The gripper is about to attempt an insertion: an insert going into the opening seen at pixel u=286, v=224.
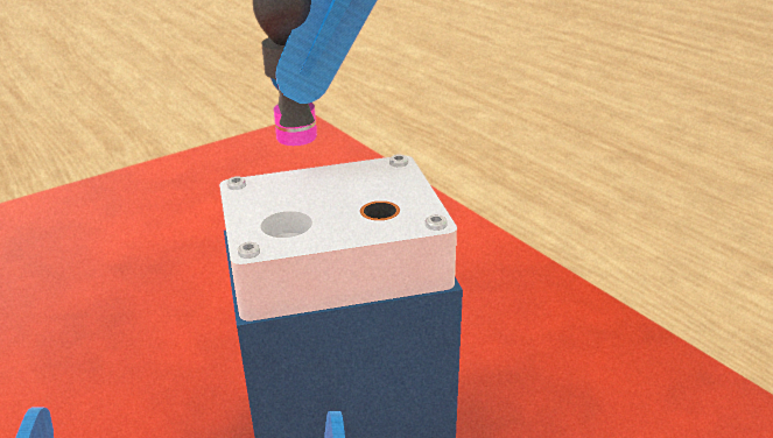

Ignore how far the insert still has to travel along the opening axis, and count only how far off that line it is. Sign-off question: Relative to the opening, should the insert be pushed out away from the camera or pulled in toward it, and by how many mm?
In toward the camera, 42 mm
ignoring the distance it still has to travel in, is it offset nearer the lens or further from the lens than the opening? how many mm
further from the lens, 42 mm
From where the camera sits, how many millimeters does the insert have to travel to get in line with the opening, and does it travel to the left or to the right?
6 mm, to the left
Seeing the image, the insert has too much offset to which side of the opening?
The right
